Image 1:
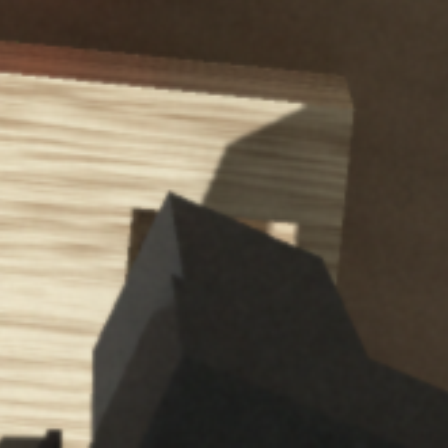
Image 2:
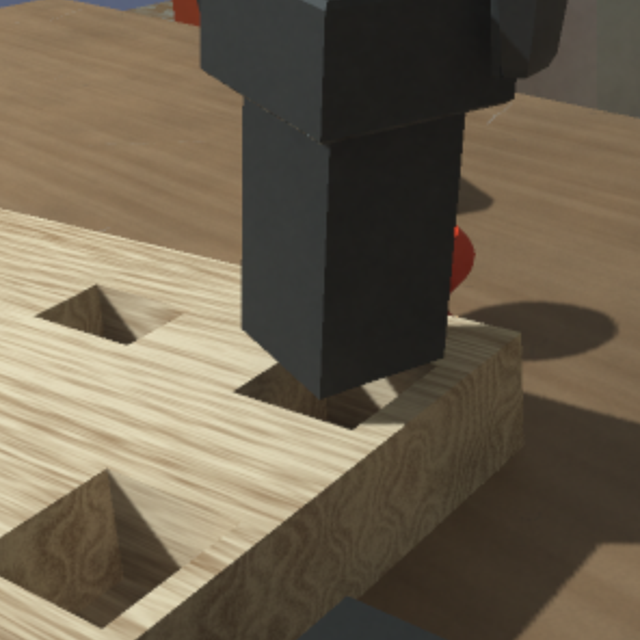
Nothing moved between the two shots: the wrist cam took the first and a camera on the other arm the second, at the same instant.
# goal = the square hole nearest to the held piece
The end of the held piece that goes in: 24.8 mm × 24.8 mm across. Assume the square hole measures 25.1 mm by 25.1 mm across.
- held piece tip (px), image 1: (208, 303)
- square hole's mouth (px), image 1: (207, 300)
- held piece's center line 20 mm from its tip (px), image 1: (222, 368)
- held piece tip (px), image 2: (340, 343)
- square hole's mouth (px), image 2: (335, 378)
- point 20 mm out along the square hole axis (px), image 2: (326, 271)
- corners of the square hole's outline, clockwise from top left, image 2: (231, 392), (320, 334), (438, 365), (352, 430)
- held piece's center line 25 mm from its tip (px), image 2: (347, 210)
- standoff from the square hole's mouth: 5.9 mm
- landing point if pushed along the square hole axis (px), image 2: (343, 374)
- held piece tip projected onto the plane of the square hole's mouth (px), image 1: (210, 287)
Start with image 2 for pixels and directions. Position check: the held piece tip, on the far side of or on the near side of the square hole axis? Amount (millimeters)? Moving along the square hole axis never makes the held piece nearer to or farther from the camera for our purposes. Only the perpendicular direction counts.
1.4 mm to the far side
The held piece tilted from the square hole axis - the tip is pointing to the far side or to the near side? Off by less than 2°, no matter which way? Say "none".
far side
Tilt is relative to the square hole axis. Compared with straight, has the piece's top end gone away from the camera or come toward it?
Toward
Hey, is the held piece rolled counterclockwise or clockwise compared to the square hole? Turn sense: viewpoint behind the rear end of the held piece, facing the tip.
clockwise
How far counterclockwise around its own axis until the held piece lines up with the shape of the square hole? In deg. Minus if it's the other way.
20.0
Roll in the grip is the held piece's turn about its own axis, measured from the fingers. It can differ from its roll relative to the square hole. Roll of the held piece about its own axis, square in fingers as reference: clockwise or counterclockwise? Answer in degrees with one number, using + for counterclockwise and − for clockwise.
-26.0
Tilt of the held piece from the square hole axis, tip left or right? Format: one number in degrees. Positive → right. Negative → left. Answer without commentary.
-6.1
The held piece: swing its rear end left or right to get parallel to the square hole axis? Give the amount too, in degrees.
6.1° left
